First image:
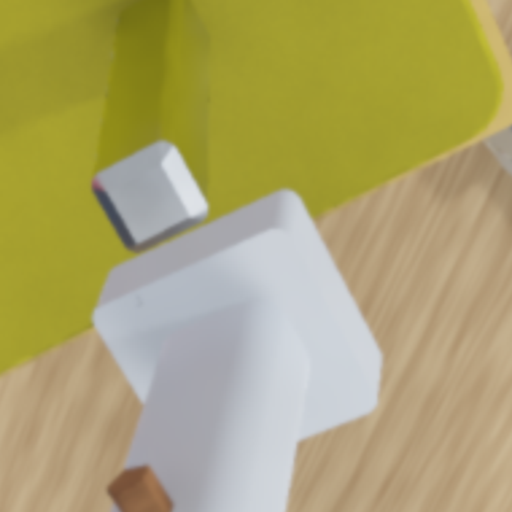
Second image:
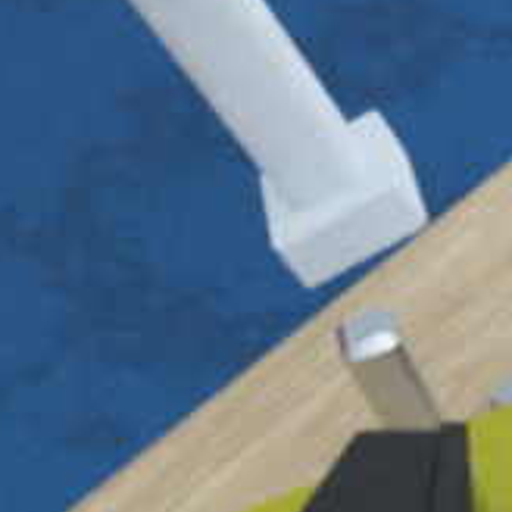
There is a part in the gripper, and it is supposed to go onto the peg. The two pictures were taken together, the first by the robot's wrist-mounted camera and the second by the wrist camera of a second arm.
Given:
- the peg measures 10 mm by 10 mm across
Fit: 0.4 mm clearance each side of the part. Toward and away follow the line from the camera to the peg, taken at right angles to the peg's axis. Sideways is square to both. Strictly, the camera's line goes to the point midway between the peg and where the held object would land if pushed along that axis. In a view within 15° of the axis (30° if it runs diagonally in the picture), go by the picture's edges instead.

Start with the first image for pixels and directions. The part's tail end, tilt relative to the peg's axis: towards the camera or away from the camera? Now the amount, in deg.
away, 2.5°
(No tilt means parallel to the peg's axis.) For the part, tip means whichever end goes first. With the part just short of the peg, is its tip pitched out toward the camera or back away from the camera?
Out toward the camera
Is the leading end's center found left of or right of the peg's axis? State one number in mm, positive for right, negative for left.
9.9
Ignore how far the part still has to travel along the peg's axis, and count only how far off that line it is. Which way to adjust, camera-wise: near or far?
Near.
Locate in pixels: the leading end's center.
(245, 317)
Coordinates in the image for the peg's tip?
(149, 204)
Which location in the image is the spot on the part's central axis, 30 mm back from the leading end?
(202, 492)
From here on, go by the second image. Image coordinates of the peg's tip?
(363, 327)
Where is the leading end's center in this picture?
(356, 218)
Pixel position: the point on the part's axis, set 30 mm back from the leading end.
(239, 56)
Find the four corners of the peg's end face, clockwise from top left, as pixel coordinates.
(341, 322), (378, 306), (385, 332), (347, 348)
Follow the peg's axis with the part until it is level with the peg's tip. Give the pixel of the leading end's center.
(415, 331)
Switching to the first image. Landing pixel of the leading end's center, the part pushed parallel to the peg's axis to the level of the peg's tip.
(242, 215)
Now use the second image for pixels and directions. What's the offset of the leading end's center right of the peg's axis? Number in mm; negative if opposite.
7.1
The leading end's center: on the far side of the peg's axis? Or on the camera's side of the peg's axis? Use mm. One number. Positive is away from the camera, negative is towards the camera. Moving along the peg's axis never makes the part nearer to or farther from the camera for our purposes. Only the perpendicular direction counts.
-7.0
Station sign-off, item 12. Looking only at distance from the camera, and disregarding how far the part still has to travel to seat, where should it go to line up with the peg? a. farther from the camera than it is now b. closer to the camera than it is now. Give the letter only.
a
